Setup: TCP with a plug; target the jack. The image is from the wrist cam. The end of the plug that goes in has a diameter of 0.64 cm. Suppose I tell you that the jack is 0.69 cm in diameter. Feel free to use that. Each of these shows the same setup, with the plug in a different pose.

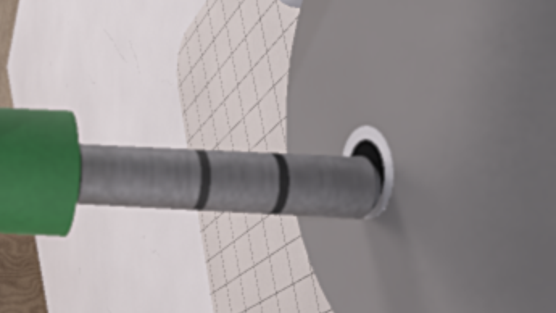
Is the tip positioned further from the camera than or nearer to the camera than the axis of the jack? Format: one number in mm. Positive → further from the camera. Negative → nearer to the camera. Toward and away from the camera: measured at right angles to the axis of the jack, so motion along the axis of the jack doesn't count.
-1.1

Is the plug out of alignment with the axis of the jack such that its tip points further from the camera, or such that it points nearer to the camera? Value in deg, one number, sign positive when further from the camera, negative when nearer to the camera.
-3

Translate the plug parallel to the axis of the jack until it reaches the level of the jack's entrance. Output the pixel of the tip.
[372, 188]

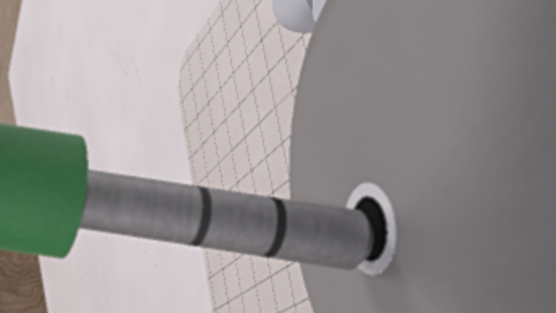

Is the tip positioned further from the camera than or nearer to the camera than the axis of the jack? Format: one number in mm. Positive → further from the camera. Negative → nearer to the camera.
-0.1

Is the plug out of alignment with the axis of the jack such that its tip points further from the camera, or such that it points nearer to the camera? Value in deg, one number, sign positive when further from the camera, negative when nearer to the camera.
0

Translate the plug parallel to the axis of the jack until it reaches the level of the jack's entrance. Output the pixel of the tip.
[370, 241]

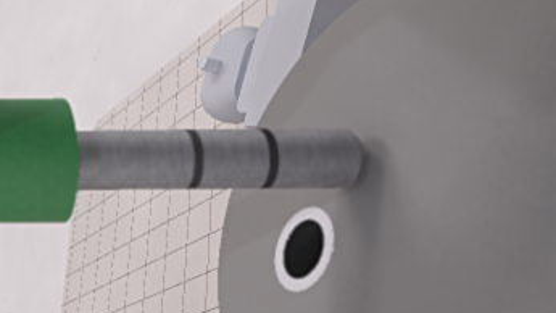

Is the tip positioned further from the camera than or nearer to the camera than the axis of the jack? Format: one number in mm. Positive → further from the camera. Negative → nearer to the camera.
-3.9

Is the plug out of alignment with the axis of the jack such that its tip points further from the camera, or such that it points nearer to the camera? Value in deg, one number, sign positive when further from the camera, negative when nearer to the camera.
-6

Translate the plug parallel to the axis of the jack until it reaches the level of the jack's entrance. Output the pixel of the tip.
[360, 160]

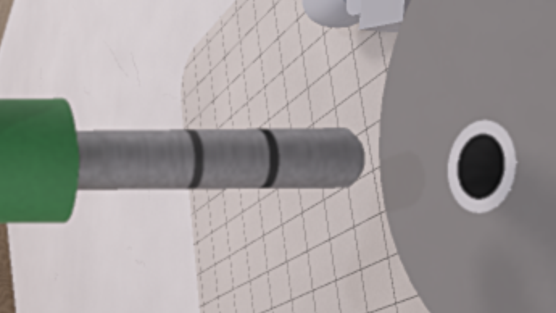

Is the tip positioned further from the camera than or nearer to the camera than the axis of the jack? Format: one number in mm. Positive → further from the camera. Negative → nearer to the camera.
+1.6

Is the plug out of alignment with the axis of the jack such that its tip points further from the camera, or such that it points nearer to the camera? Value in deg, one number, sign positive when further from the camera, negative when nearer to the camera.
-2

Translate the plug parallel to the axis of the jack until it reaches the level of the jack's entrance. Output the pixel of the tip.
[469, 166]

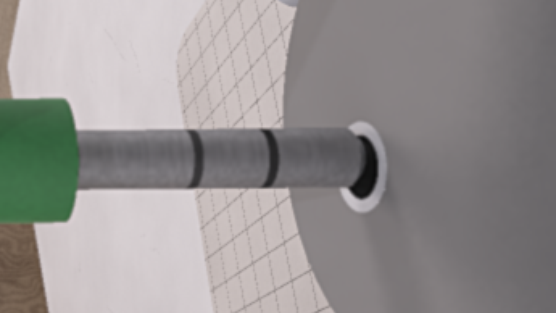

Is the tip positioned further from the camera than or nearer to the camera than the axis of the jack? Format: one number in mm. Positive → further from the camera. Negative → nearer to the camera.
-0.6

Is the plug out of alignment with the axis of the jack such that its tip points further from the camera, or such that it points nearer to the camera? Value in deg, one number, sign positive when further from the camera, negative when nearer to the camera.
0

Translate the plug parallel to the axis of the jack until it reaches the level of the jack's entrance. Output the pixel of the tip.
[363, 157]
